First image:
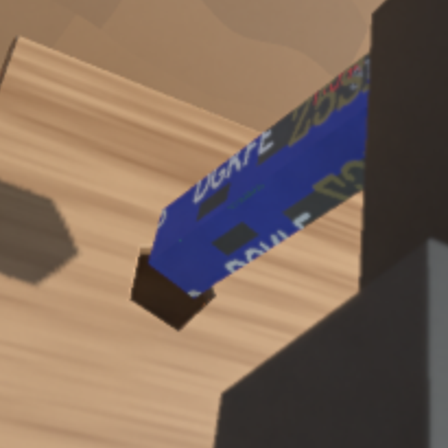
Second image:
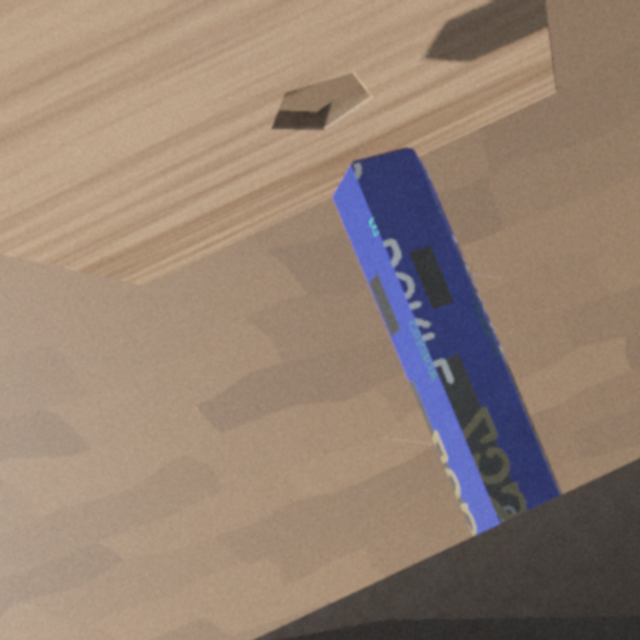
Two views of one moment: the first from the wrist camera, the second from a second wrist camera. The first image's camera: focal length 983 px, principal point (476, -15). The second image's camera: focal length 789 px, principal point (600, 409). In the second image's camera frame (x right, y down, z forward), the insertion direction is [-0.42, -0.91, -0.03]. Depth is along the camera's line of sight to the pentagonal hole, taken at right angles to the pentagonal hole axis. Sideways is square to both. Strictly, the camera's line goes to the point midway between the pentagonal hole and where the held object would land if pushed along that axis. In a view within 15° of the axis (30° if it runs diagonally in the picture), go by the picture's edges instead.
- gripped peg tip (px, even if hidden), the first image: (187, 251)
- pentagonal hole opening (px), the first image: (171, 282)
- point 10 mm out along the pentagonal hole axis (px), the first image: (198, 260)
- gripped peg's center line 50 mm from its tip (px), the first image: (357, 133)
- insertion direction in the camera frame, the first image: [-0.64, 0.56, 0.53]
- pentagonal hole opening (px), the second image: (322, 105)
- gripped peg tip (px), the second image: (378, 170)
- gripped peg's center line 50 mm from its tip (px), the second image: (497, 455)
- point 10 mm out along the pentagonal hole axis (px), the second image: (349, 161)
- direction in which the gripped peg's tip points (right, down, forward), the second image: [-0.39, -0.92, 0.03]
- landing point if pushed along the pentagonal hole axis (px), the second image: (341, 92)
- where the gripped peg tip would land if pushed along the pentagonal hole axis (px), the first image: (151, 283)
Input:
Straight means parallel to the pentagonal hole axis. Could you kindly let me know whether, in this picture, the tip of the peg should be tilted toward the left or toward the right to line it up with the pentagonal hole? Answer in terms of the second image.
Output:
The tip should be tilted toward the left.
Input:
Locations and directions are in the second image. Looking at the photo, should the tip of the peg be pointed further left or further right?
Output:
It should be pointed further left.
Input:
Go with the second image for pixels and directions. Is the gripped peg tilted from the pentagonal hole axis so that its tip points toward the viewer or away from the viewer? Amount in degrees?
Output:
away, 4 deg
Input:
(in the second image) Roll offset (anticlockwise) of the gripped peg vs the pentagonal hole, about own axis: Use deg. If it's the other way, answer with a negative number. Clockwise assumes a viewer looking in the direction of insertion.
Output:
-2
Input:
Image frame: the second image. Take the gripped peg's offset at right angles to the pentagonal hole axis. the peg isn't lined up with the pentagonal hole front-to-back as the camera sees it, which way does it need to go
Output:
back, away from the camera
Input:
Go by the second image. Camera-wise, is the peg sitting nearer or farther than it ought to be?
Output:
nearer
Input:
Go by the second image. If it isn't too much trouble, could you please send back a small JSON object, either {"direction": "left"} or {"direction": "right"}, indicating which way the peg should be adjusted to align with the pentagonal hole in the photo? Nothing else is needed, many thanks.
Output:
{"direction": "left"}
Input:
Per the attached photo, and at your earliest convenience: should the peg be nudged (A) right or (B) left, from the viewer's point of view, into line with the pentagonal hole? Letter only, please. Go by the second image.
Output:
B
